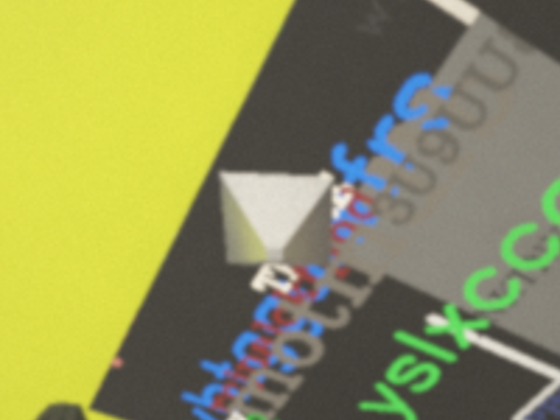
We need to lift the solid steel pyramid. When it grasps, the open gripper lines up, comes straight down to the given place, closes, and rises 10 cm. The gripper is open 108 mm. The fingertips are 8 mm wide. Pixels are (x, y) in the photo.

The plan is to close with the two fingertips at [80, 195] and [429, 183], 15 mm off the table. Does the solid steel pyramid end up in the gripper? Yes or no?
No
